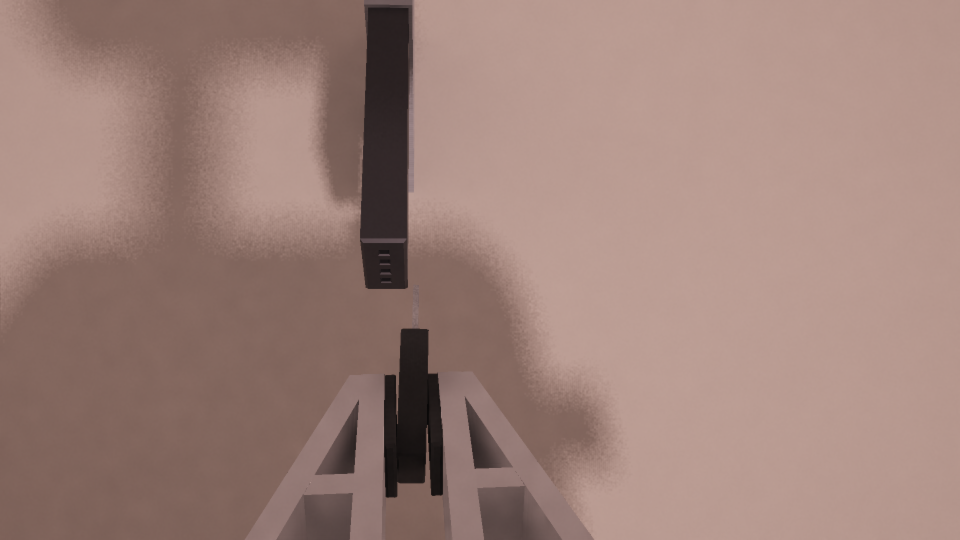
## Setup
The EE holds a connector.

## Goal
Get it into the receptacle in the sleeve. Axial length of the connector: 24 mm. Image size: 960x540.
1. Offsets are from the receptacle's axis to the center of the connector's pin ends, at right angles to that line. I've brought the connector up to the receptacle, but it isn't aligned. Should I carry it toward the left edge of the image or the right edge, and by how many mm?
The left edge, 4.2 mm
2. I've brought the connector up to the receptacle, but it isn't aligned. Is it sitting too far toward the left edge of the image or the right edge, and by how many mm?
The right edge, 4.2 mm
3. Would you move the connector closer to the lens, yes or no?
Yes
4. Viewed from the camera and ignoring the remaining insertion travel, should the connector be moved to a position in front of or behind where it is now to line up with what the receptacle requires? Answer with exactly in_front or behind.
in_front
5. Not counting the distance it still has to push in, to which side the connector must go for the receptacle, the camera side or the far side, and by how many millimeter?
To the camera side, 5.6 mm.
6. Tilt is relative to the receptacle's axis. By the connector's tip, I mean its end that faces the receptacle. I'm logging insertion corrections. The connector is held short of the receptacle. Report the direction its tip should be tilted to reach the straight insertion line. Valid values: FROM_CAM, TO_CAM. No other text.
TO_CAM
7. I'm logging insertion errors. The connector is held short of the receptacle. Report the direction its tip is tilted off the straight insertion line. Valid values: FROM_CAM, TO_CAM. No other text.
FROM_CAM
